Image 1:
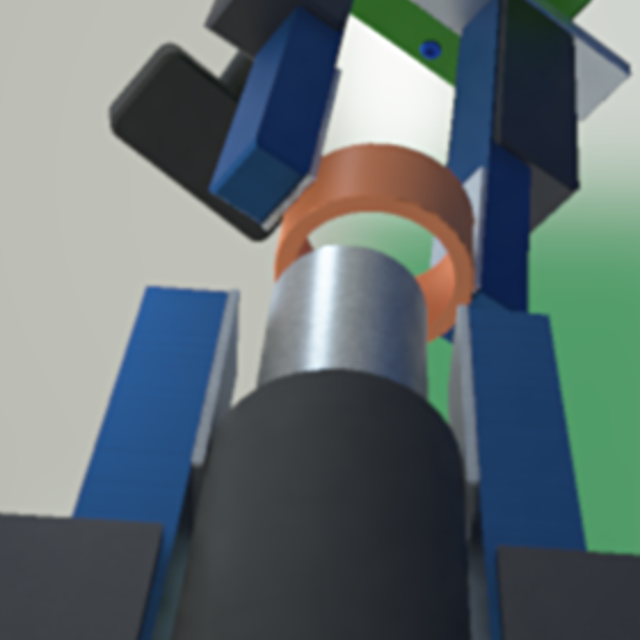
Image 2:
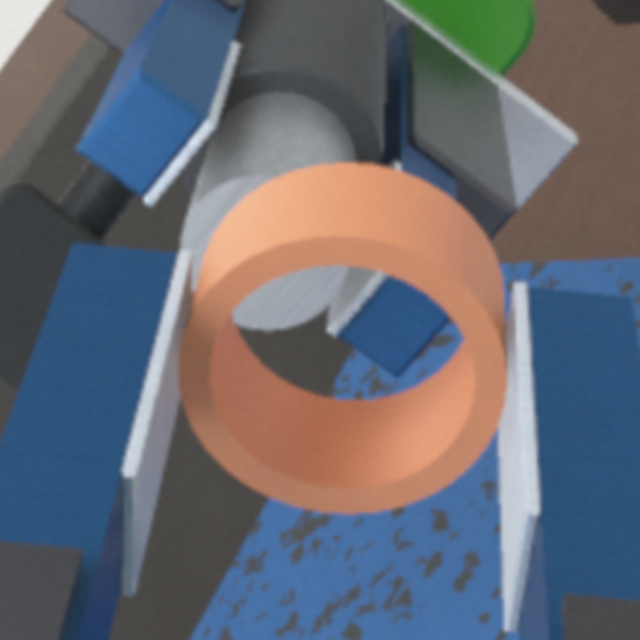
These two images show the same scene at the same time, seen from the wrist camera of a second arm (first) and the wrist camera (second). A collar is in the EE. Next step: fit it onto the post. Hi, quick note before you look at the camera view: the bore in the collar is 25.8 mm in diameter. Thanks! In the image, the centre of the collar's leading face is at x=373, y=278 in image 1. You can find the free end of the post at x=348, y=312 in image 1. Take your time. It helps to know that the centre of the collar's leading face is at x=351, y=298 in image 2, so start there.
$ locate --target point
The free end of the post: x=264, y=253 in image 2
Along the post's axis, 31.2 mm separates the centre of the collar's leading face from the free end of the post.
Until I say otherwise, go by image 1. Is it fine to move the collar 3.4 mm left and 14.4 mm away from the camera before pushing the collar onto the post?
Not yet. That move goes the wrong way. Swing the collar's back end 2.1° left and 5.5° away from the camera, pivoting on its leading end. Move the collar 3.4 mm left and 14.4 mm toward the camera. Then push it straight on.
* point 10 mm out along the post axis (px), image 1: x=351, y=272
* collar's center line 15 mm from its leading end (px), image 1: x=379, y=223
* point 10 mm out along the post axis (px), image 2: x=258, y=288
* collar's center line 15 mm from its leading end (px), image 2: x=342, y=379
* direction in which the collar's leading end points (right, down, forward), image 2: [0.03, -0.44, 0.90]
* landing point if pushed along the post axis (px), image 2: x=358, y=186
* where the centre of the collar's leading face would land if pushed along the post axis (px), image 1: x=367, y=400
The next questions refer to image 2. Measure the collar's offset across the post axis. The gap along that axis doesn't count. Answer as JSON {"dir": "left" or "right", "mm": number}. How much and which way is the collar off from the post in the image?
{"dir": "right", "mm": 10.4}
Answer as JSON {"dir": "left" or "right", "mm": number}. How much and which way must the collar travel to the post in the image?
{"dir": "left", "mm": 10.4}
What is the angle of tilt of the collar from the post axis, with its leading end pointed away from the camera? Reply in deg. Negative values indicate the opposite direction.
-5.8
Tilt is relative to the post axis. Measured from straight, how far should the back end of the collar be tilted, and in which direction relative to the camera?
5.8°, toward the camera
